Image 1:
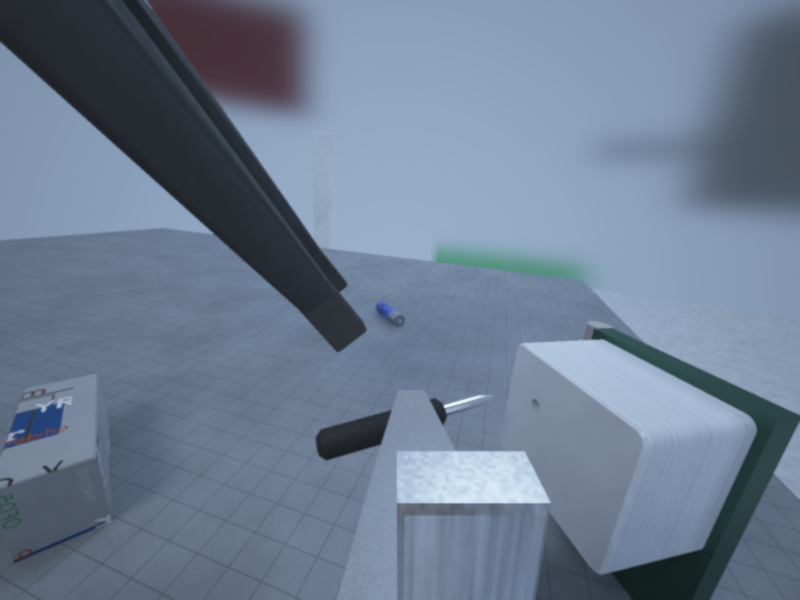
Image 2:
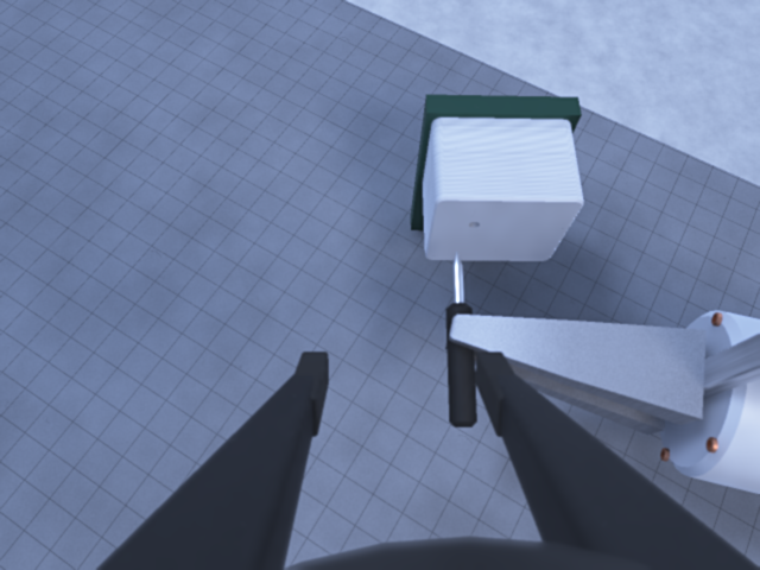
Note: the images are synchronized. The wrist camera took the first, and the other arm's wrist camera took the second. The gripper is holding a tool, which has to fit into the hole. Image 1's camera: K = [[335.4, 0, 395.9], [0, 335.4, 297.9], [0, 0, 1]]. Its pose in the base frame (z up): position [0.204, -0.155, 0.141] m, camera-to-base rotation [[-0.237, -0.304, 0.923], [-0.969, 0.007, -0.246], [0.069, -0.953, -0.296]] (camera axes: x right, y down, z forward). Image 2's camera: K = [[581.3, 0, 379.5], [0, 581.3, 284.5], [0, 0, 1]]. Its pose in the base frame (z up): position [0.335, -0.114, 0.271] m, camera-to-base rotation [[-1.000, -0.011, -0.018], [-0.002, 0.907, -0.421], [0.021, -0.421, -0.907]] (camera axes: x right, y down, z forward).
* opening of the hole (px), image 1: [535, 405]
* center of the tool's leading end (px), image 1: [495, 396]
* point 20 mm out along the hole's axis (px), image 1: [486, 410]
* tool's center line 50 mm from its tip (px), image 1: [365, 432]
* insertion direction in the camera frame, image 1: [0.97, -0.01, 0.25]
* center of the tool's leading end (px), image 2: [456, 251]
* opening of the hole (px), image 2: [474, 224]
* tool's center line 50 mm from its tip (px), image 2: [461, 381]
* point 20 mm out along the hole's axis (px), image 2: [477, 269]
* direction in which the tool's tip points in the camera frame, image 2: [0.00, -0.97, 0.23]
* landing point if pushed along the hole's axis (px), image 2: [455, 224]
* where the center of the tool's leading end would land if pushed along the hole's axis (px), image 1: [523, 393]
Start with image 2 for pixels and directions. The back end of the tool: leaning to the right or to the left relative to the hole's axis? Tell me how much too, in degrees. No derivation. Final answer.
left, 1.5°
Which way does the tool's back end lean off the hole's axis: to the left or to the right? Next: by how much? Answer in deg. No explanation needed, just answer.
left, 1.5°
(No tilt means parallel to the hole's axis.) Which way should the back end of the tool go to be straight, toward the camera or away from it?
Toward the camera, by 11.4°.
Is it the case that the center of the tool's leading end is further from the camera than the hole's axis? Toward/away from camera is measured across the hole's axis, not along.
no
